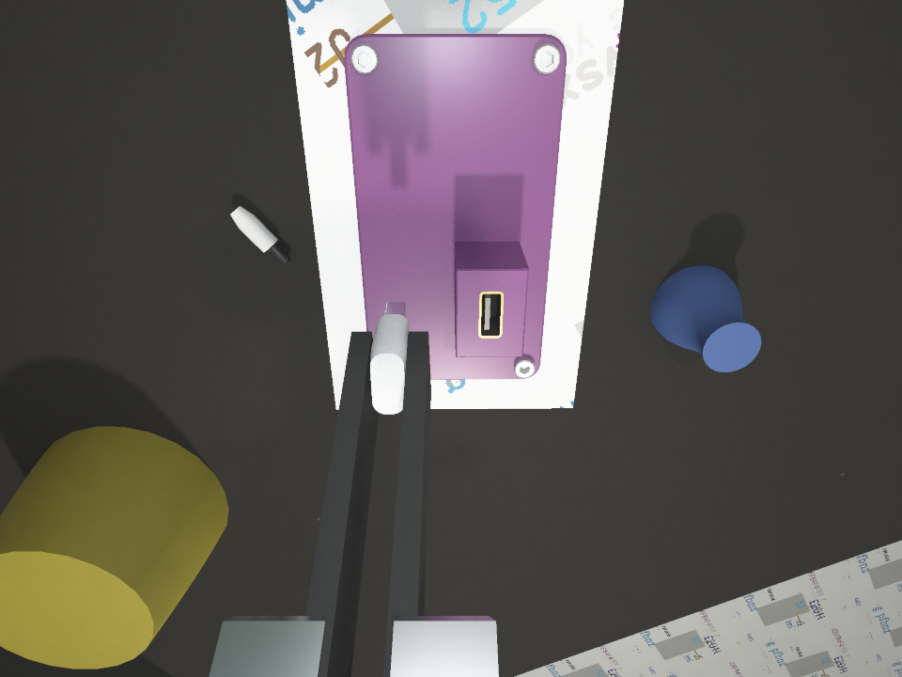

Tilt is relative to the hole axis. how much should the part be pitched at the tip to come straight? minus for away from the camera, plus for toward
+6°
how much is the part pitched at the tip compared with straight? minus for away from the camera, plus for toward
-6°
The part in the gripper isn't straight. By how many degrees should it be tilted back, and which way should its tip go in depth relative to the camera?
6°, tip toward the camera
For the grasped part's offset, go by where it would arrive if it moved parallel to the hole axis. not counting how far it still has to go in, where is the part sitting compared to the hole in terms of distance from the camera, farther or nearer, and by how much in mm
nearer, 3.5 mm
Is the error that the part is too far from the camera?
No
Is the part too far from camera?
No
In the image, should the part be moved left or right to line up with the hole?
Right
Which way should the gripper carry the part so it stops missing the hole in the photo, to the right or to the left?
It should carry it to the right.
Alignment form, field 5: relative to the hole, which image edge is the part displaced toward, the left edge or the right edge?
Left edge
